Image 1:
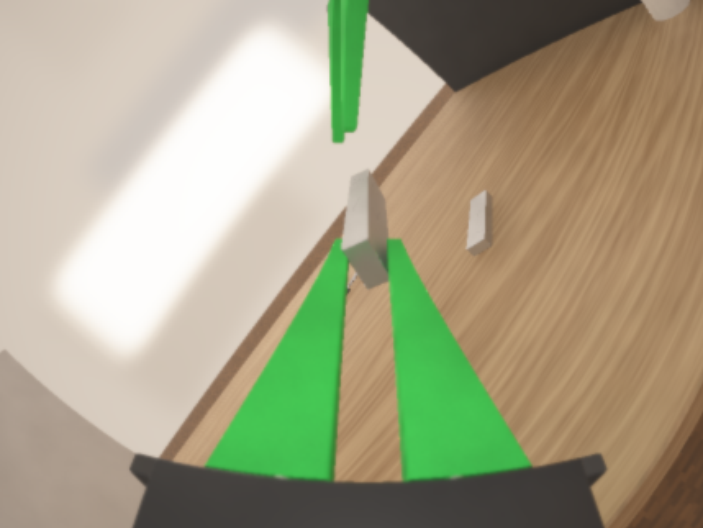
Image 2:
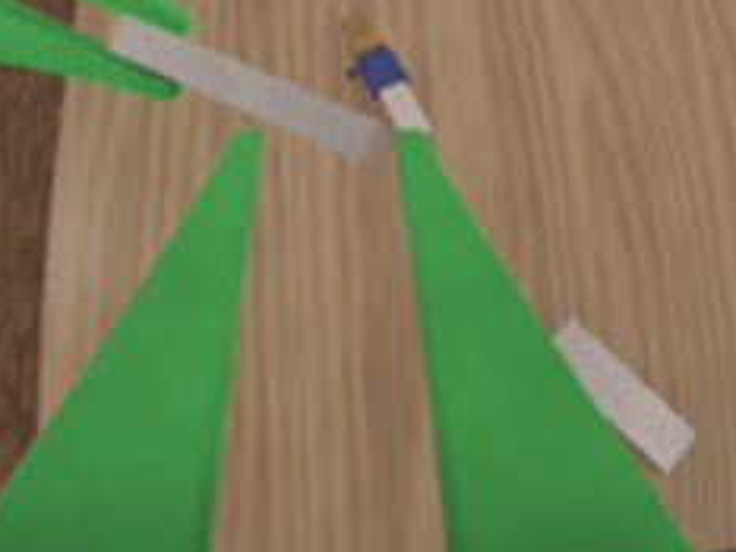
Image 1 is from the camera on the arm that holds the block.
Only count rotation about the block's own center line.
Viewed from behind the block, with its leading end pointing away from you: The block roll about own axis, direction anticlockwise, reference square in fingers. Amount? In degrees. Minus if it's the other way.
27.3
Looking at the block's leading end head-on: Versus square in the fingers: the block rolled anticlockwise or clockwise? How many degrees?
27.3° clockwise
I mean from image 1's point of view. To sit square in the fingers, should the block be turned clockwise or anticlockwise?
clockwise
